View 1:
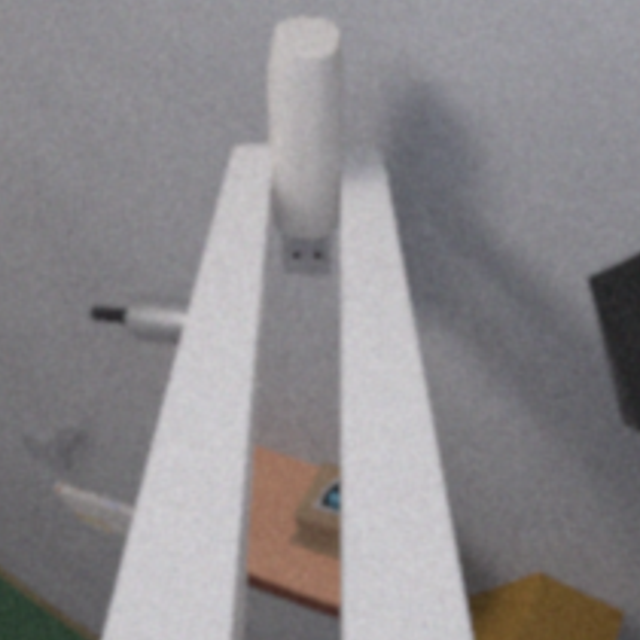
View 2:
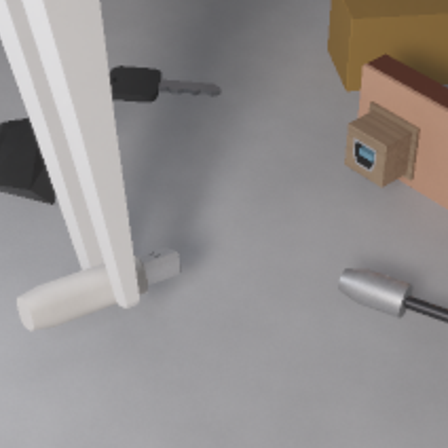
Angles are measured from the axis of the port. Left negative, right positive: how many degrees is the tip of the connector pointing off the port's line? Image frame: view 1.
-5°

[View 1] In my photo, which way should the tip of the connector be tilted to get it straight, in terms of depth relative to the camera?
Toward the camera

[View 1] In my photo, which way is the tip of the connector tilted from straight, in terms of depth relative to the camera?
Away from the camera

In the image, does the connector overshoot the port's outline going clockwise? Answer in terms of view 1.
No.

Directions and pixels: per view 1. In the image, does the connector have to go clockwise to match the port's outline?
Yes.
